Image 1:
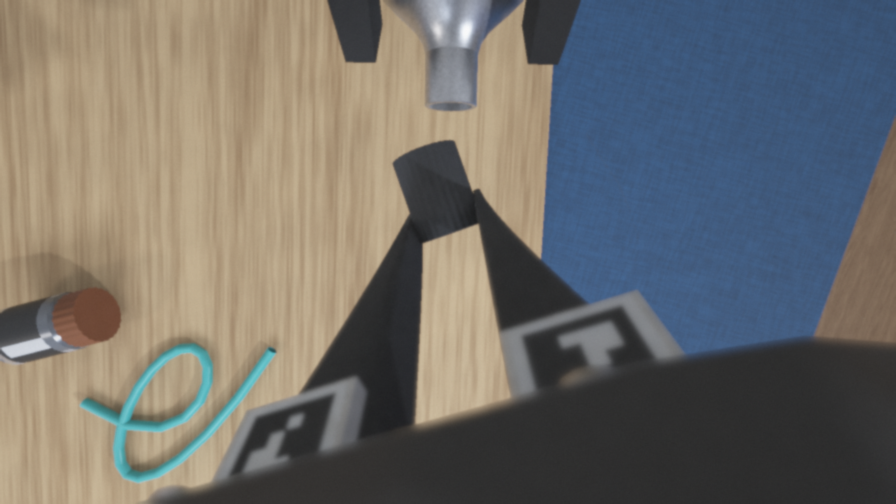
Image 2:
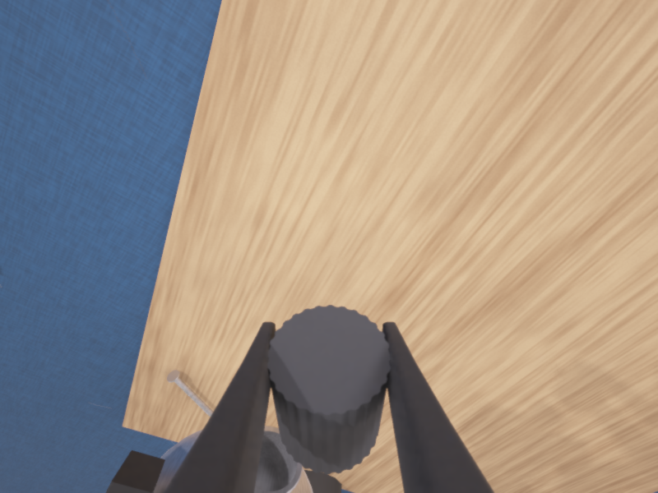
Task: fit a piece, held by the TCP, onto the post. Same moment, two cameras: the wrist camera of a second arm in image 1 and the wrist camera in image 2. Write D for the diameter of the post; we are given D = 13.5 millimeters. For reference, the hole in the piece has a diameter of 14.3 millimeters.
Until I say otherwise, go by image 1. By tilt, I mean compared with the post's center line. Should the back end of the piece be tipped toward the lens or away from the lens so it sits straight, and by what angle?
Away from the lens, 7°
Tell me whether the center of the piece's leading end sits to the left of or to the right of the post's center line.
Left
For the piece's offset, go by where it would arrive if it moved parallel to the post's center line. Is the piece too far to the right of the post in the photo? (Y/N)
N
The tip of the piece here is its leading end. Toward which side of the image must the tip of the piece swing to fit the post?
Right
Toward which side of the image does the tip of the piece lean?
Left
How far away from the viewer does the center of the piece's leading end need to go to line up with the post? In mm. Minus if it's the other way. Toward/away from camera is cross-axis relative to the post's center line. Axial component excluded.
-5
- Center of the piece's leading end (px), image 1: [423, 153]
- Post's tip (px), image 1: [450, 106]
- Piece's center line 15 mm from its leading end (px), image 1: [442, 205]
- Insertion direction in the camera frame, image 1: [0.01, -0.99, -0.12]
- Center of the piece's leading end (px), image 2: [329, 421]
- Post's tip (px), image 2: [269, 459]
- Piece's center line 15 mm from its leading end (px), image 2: [329, 381]
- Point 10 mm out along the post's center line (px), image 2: [285, 437]
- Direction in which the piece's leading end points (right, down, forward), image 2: [0.00, 0.69, 0.72]
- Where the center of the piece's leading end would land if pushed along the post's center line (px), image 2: [308, 447]
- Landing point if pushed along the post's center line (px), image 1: [424, 109]
